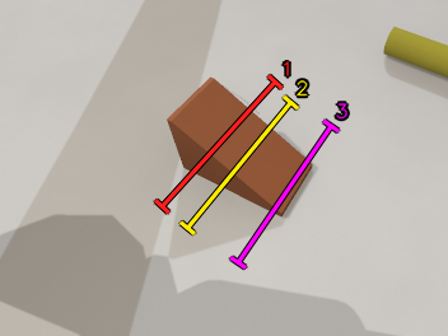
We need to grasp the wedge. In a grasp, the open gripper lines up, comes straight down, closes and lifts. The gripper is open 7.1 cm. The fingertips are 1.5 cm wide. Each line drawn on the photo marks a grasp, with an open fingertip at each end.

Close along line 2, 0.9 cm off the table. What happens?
It's held firmly, and lifts cleanly.
